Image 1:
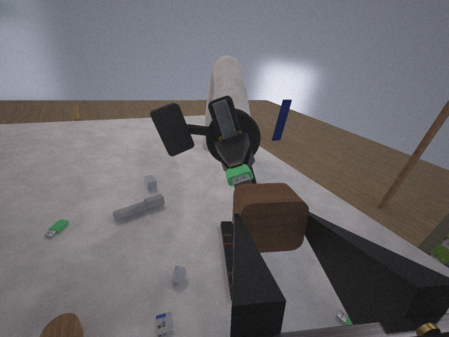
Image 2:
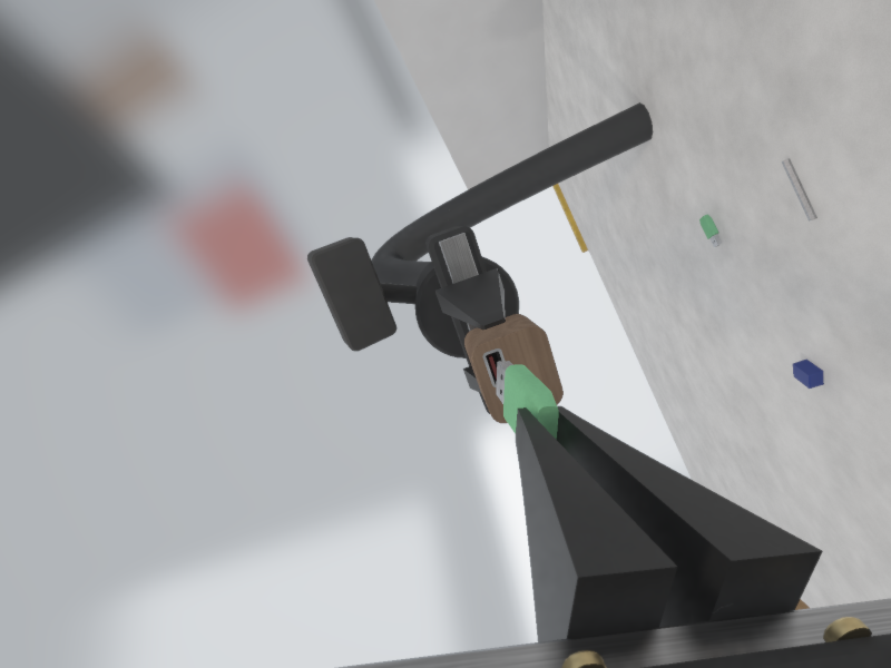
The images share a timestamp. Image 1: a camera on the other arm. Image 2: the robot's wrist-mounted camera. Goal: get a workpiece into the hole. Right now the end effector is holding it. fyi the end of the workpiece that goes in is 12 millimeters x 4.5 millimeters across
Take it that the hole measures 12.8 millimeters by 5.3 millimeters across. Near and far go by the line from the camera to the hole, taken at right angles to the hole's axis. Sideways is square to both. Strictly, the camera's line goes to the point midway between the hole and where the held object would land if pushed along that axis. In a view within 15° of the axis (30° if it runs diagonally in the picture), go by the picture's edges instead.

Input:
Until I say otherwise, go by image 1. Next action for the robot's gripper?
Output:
Tilt the workpiece's rear end 6° closer to the camera, pivoting on its tip. Turn it 19° counterclockwise, as seen from its rear end. Shift the workpiece 2 mm right and 1 mm farther from the camera. Then push it straight in.
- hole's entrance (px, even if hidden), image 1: (251, 195)
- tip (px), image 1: (242, 184)
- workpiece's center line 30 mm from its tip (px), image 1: (237, 171)
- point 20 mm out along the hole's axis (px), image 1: (244, 182)
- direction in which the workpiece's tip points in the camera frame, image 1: [0.06, 0.26, -0.96]
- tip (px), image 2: (502, 377)
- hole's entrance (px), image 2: (497, 368)
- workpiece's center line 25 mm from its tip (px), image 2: (530, 411)
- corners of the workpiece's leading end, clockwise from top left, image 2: (496, 361), (509, 360), (508, 393), (495, 394)
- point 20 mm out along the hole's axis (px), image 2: (509, 388)
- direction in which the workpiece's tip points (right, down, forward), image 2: [-0.17, -0.27, 0.95]
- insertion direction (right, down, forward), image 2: [-0.07, -0.24, 0.97]
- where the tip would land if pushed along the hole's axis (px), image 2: (494, 363)
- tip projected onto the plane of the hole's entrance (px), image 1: (248, 195)
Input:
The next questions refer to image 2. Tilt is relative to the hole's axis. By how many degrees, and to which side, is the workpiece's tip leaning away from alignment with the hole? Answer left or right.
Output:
4 degrees, left
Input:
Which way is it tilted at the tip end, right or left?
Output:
left
